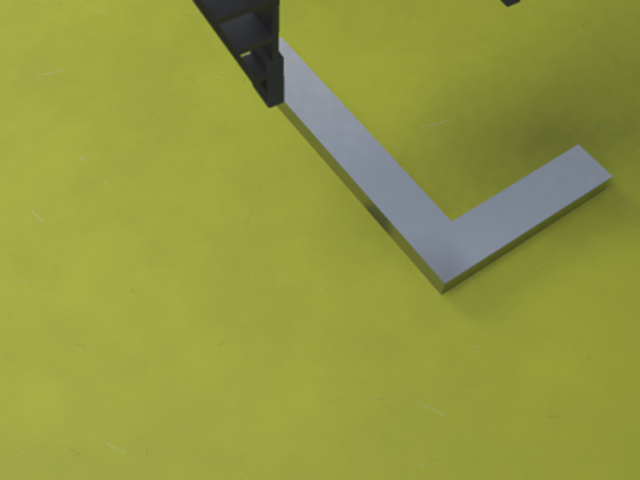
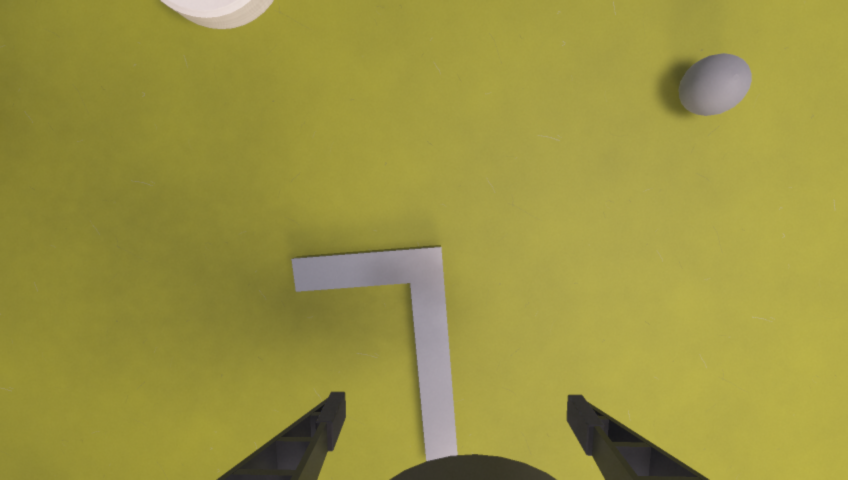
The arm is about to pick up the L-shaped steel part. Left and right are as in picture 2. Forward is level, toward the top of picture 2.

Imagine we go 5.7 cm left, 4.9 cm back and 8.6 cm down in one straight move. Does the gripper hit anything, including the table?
No
